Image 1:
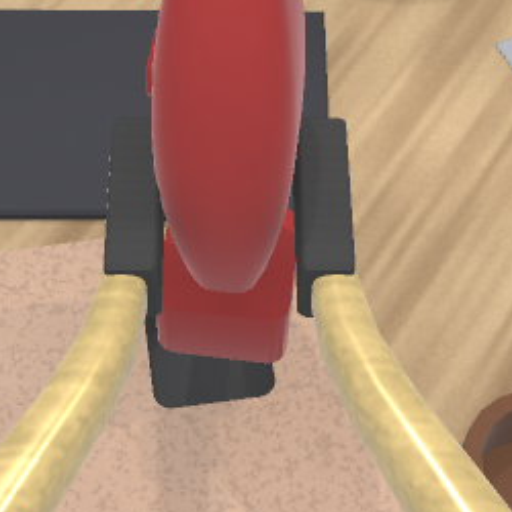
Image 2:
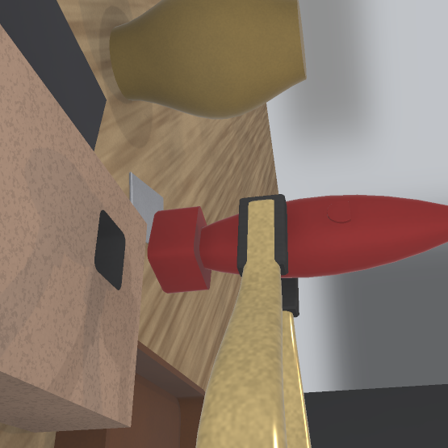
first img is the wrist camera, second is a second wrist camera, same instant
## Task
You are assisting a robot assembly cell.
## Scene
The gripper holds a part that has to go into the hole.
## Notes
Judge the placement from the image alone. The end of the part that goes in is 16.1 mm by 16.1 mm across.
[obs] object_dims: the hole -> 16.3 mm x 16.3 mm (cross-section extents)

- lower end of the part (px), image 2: (160, 252)
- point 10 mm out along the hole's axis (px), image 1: (207, 311)

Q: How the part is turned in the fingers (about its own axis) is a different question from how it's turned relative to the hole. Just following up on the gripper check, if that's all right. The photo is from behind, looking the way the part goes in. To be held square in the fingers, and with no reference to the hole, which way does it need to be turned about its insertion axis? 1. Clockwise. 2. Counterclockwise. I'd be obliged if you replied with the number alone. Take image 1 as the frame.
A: 2

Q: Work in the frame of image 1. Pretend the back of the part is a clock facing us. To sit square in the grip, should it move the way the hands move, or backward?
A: It should move backward, 8°.
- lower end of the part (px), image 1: (228, 304)
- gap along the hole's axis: 12 mm
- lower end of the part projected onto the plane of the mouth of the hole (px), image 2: (115, 256)

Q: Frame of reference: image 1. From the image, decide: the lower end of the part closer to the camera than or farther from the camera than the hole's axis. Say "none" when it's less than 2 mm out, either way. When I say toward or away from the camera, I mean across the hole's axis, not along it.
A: none
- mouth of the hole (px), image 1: (208, 347)
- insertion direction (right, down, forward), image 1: [0.00, 0.58, 0.82]

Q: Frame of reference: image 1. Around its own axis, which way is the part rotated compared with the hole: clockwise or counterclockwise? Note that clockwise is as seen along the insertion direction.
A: clockwise

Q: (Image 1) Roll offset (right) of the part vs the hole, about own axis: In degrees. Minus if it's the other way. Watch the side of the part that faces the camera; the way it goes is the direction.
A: -16

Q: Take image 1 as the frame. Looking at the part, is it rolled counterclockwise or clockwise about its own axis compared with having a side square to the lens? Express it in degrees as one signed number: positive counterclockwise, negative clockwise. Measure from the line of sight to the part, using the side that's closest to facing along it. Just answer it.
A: -7
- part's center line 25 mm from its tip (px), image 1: (228, 190)
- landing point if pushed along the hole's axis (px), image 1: (228, 348)
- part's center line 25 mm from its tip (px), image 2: (258, 242)
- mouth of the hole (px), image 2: (111, 250)
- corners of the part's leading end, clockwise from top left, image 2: (155, 209), (172, 249), (165, 295), (145, 255)
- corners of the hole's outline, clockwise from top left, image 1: (142, 303), (258, 288), (278, 394), (155, 410)

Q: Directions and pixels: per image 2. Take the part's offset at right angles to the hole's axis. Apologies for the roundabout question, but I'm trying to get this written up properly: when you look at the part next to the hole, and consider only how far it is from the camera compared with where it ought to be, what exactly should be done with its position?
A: Move it closer to the camera
